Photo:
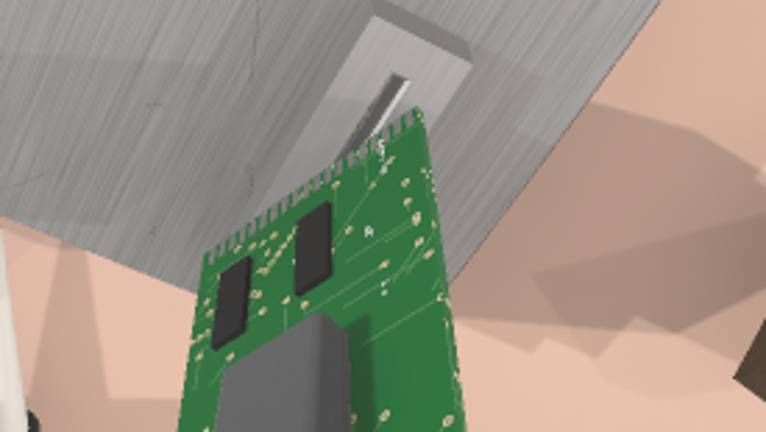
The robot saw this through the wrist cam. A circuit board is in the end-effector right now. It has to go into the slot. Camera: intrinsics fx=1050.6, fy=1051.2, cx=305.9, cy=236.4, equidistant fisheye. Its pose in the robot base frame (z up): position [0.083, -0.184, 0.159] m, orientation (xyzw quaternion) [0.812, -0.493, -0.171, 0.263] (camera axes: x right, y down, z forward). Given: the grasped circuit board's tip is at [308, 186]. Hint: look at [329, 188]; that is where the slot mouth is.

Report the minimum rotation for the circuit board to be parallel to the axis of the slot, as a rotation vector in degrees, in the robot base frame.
[0, 0, 0]
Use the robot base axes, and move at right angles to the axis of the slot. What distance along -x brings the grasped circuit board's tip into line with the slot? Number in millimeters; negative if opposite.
-0.9
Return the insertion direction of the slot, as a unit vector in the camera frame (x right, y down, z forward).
[0.02, -0.60, 0.80]
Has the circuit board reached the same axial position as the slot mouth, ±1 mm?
yes
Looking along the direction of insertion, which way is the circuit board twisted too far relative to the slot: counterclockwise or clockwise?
clockwise
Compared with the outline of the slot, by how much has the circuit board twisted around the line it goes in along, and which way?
Clockwise, 22°.
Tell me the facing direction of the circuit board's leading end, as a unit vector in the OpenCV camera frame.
[0.02, -0.60, 0.80]
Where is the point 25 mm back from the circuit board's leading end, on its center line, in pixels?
[304, 301]
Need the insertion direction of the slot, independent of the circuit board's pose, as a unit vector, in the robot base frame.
[0.00, 0.00, -1.00]
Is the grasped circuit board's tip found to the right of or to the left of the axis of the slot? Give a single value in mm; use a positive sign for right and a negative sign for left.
-3.0
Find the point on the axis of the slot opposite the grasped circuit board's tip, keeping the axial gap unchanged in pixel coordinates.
[329, 189]
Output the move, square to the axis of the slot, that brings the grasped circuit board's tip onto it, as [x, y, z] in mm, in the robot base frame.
[0.9, -2.9, 0.0]
